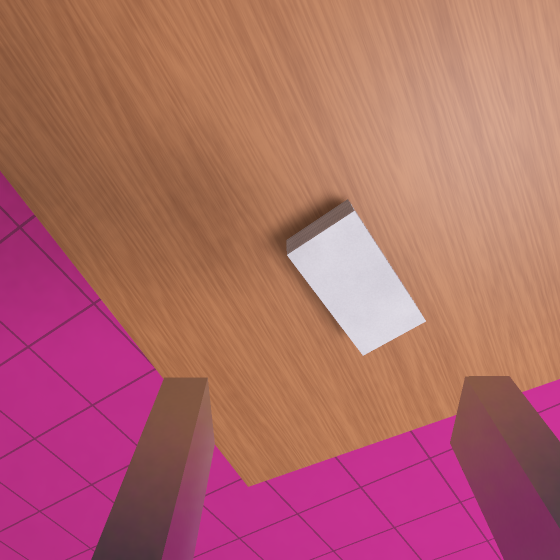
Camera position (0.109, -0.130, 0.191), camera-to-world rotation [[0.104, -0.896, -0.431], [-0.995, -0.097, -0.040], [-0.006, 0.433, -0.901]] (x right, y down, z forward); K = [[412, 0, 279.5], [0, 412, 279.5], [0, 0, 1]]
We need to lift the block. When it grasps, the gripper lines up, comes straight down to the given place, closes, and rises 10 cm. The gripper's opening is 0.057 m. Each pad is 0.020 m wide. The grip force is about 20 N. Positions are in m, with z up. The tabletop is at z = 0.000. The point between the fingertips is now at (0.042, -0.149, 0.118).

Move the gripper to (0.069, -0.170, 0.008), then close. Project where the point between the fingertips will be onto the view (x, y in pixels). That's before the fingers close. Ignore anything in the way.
(361, 193)

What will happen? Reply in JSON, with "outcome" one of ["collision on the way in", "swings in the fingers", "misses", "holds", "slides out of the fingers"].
{"outcome": "slides out of the fingers"}

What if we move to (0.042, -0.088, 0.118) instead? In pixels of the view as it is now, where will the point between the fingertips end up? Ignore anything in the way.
(69, 388)

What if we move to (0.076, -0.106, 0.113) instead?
(146, 247)

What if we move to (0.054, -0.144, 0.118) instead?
(321, 367)

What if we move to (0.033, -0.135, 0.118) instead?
(270, 436)

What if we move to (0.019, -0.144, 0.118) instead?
(300, 477)

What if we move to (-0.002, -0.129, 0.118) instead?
(237, 526)

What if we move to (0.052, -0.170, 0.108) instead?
(419, 357)
